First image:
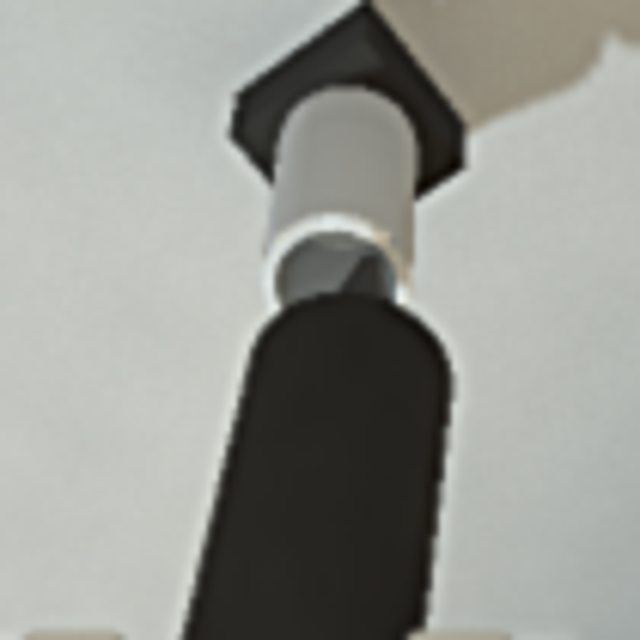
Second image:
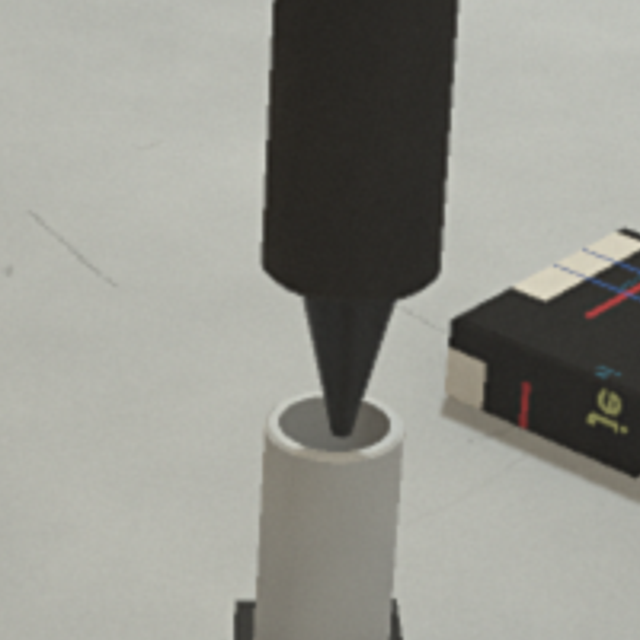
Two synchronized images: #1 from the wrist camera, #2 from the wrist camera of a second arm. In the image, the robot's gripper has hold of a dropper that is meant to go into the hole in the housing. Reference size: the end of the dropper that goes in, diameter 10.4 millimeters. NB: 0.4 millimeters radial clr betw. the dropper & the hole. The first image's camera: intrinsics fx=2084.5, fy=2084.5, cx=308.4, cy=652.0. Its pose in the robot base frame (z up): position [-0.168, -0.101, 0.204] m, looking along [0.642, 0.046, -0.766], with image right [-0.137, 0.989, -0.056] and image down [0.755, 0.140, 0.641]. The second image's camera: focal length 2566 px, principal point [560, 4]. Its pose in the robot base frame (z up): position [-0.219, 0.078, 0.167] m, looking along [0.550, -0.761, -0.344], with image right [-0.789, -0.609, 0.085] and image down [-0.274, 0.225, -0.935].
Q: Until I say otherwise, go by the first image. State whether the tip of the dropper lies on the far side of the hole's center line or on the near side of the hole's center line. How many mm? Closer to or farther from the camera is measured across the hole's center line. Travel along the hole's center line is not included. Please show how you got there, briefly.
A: The first image: leading end at [370, 265], hole at [335, 285]
The second image: leading end at [341, 432], hole at [334, 423]
Let g be the gap along the axis, d the offset away from the first image's camera, and s the offset to the right in the first image
s ≈ 3.0 mm
In the first image it looks -2.0 mm out along the axis: 0.5 g + 0.87 d - 0.01 s = -2.0
In the second image it looks -0.9 mm out along the axis: 0.87 g + 0.29 d - 0.4 s = -0.9
Solving: g = 1.4 mm, d = -3.0 mm
Final answer: Near side, 3.0 mm

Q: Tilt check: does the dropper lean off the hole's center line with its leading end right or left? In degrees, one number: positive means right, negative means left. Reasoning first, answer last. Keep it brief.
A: Leading end at [370, 265]
30 mm back along its center line: [334, 468]
If it were straight, that would be at [357, 455]
The difference has a component of 22.1 px left
At about 12.61 px/mm, that's 22.1 / 12.61 = 1.8 mm
Its rear end leans asin(1.8 / 30) = 3° that way, so its leading end points right
Final answer: 3

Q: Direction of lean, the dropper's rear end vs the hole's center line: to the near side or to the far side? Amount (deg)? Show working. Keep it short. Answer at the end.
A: If it were straight, the dropper would be seen about 29° from end-on
It's seen about 32° from end-on
Its rear end leans 32 - 29 = 3° to the far side, so its leading end points to the near side
Final answer: Far side, 3°

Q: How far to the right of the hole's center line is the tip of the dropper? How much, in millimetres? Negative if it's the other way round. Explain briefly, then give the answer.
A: Leading end at [370, 265], hole at [335, 285]
Gap along the axis ≈ 1.4 mm
Pushed straight in, it lands at [370, 258]
Its miss has a component of 33.0 px right
Scale that way ≈ 10.98 px/mm
Offset = 33.0 / 10.98 = 3.0 mm
Final answer: 3.0

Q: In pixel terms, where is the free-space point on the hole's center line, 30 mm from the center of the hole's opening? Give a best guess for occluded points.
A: [318, 473]

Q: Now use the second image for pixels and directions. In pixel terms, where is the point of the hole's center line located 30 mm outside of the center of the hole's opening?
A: [351, 151]

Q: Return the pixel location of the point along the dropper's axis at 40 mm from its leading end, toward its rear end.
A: [363, 47]

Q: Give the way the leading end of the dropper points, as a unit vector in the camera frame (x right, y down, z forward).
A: [-0.08, 0.96, 0.27]

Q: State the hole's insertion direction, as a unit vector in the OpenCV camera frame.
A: [-0.08, 0.94, 0.34]

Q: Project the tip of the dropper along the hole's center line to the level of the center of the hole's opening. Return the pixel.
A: [340, 444]
